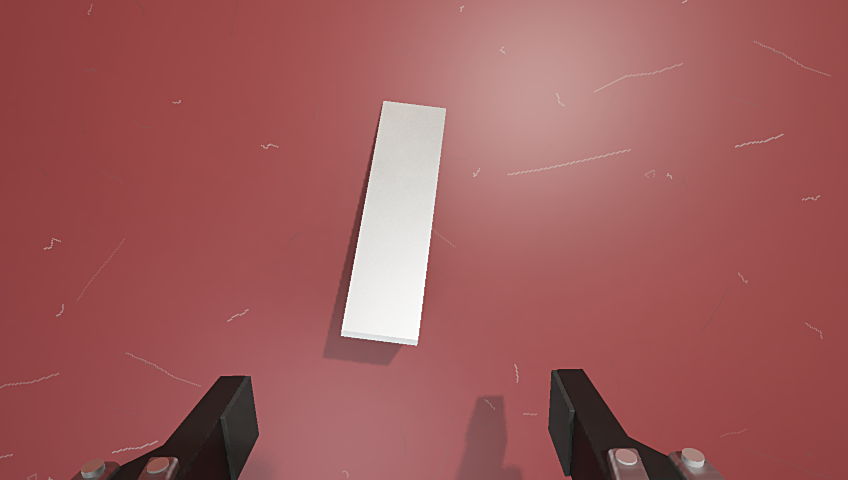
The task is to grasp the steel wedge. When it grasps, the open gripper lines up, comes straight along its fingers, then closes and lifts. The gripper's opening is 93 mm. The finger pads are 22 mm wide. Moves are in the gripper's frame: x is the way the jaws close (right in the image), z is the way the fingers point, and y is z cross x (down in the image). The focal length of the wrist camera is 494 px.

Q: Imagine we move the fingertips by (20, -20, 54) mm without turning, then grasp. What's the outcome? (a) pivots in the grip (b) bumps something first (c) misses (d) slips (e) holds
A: e
